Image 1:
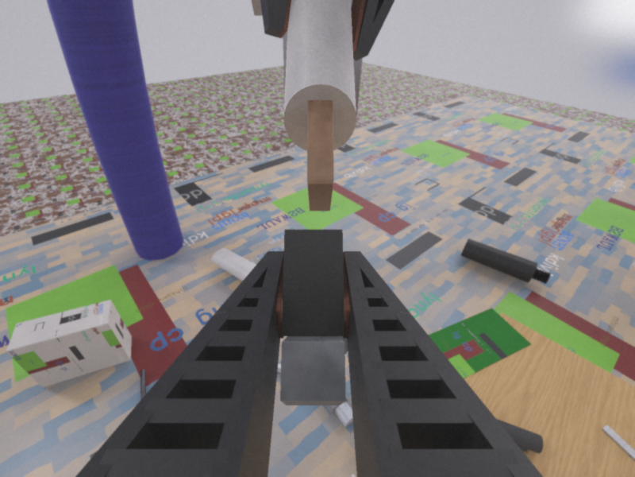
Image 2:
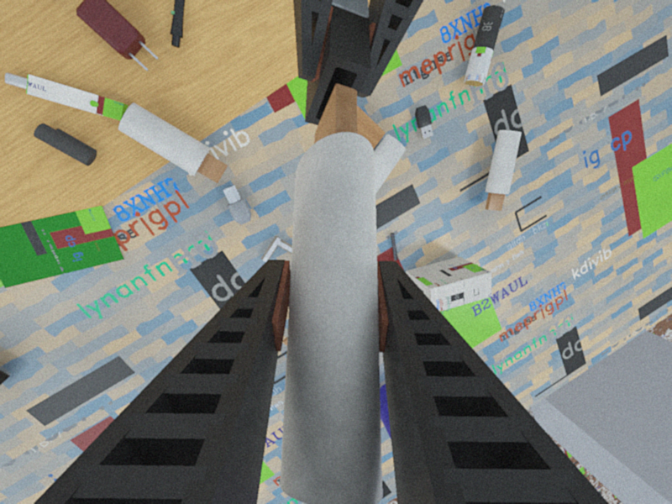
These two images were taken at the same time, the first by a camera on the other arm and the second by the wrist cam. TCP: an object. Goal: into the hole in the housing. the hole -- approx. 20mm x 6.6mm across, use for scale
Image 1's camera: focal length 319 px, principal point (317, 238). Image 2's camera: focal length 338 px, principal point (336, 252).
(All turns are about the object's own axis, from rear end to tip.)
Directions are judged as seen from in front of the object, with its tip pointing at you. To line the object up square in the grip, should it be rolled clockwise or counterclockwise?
clockwise
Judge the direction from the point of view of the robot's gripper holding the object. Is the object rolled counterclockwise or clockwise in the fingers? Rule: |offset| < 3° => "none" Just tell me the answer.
clockwise
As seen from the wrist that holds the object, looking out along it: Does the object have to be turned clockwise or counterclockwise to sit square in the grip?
counterclockwise
